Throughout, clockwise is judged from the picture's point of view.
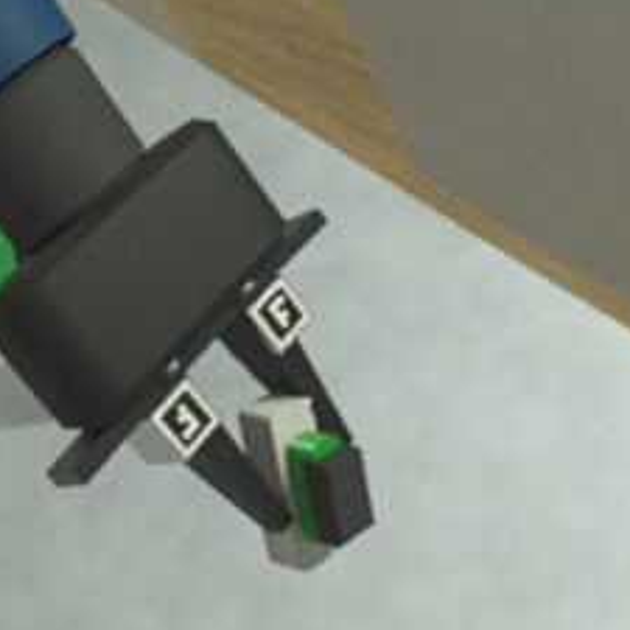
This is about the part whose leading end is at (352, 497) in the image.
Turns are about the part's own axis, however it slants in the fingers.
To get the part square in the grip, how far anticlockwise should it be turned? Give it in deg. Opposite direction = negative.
23.3
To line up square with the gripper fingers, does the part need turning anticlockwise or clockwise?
anticlockwise
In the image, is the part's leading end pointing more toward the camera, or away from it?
toward
